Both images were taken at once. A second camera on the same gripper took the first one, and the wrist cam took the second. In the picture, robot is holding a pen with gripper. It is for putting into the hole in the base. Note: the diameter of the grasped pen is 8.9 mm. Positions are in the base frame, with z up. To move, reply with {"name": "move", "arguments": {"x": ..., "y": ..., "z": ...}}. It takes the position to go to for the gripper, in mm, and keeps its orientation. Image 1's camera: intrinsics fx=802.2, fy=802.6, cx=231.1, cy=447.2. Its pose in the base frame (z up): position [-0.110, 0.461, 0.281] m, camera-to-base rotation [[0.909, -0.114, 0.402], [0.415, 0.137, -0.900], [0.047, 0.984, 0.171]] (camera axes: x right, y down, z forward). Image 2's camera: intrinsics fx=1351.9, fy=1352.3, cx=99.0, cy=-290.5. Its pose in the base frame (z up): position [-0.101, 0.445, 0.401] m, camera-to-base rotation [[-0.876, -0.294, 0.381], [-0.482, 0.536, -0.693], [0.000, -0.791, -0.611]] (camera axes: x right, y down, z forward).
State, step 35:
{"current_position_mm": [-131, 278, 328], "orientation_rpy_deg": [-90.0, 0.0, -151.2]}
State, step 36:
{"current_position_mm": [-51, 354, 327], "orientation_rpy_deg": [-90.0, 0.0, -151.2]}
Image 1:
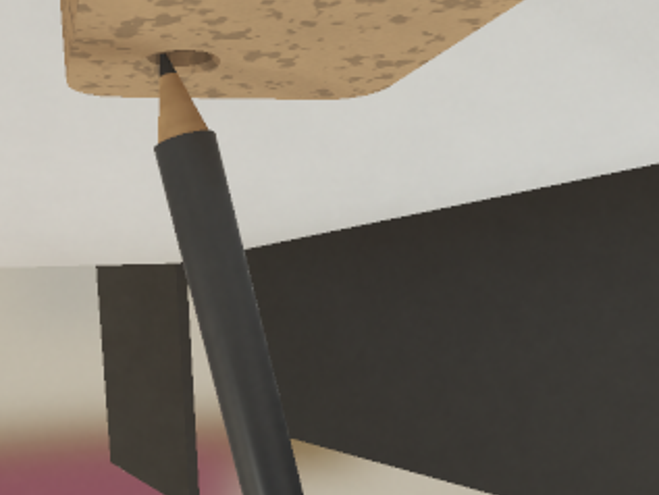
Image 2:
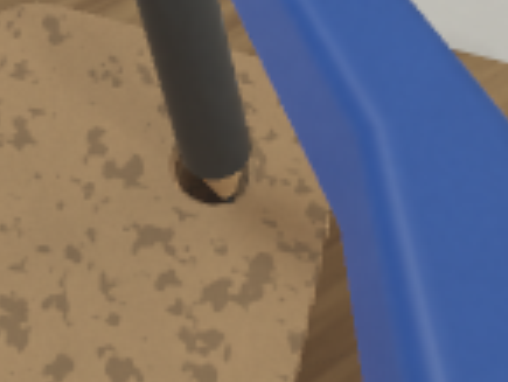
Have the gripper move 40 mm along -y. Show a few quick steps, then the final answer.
Now at [-51, 354, 327]
Move by [0, -40, 0]
x: -51 + 0 = -51
y: 354 - 40 = 314
z: 327 + 0 = 327
Final answer: {"name": "move", "arguments": {"x": -51, "y": 314, "z": 327}}
